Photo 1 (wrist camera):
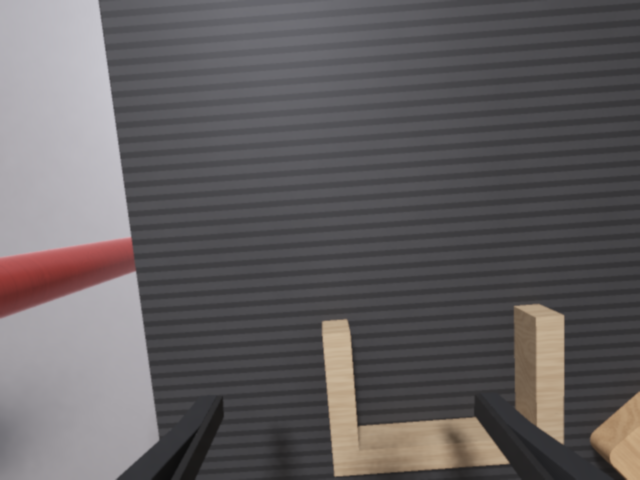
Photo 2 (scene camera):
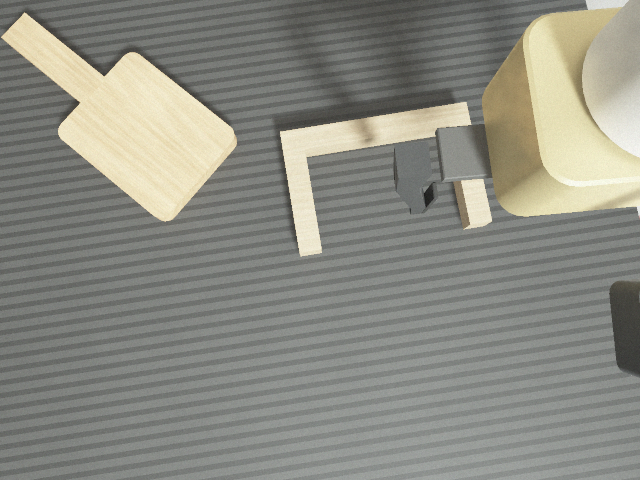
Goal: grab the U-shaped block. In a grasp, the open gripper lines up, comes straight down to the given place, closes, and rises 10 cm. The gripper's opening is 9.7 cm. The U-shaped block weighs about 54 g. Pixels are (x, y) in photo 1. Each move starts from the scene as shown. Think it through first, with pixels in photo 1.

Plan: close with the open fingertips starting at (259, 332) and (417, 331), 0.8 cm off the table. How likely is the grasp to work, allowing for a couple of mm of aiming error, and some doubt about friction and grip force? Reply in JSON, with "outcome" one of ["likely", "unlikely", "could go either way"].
Way in: clear.
The fingers overlap it by 1.2 cm from their tips.
Width at the pads: 1.5 cm
Once gripped, the pads press on it head-on.
Weight: about 54 g
Center of mass: (440, 408), 8.2 cm horizontally from the middle of where it's gripped
The pads can hold that.
Answer: {"outcome": "likely"}

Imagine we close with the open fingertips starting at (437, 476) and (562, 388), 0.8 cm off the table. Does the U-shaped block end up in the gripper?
Way in: clear.
The fingers overlap it by 1.2 cm from their tips.
They meet a corner or a slope.
That's too steep for friction to hold.
Answer: No

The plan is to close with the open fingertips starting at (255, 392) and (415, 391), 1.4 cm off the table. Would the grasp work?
Way in: clear.
The fingers overlap it by 0.6 cm from their tips.
Width at the pads: 1.5 cm
Once gripped, the pads press on it head-on.
Weight: about 54 g
Center of mass: (440, 408), 6.4 cm horizontally from the middle of where it's gripped
The pads can hold that.
Answer: Yes

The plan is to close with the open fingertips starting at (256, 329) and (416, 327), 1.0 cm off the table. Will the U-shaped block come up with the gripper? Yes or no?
Way in: clear.
The fingers overlap it by 1.0 cm from their tips.
Width at the pads: 1.5 cm
Once gripped, the pads press on it head-on.
Weight: about 54 g
Center of mass: (440, 408), 8.3 cm horizontally from the middle of where it's gripped
The pads can hold that.
Answer: Yes

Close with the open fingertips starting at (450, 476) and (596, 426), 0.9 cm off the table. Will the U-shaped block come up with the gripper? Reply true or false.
Way in: clear.
The fingers overlap it by 1.1 cm from their tips.
They only catch its edge, so the first finger pushes it aside.
Answer: false
